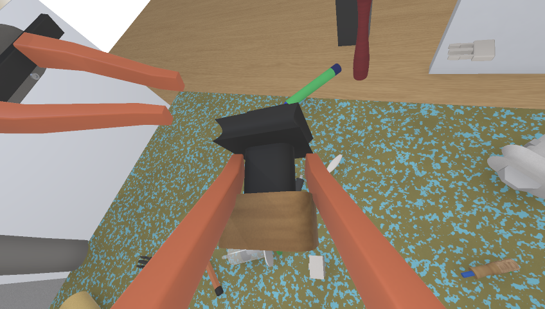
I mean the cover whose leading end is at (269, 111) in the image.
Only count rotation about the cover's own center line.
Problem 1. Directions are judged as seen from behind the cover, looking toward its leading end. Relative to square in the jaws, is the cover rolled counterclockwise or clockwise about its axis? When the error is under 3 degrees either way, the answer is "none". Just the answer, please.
counterclockwise
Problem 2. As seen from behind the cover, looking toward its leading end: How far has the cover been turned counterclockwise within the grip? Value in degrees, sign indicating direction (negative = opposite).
19
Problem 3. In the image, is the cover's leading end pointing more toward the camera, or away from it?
away
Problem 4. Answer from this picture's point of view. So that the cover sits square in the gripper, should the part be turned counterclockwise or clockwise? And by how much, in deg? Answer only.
clockwise, 19 degrees
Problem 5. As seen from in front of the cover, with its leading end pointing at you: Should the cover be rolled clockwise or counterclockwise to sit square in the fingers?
counterclockwise
